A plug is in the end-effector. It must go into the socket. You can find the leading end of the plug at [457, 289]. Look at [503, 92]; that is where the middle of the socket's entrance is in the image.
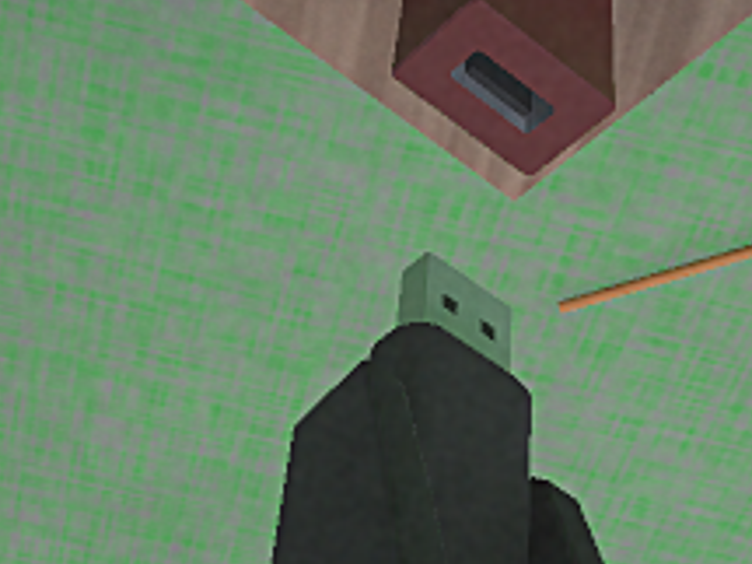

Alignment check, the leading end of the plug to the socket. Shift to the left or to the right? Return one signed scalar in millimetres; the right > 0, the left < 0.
3.5

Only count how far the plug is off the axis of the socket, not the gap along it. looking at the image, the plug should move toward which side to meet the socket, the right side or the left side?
the right side

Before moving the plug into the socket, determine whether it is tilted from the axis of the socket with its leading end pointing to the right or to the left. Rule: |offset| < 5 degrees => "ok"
ok

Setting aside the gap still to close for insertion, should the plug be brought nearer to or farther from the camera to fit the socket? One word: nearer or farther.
nearer
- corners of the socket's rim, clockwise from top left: [448, 74], [478, 48], [557, 109], [527, 134]
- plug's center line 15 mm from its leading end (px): [449, 397]

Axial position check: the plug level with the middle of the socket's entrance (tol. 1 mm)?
no
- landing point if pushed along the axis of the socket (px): [471, 121]
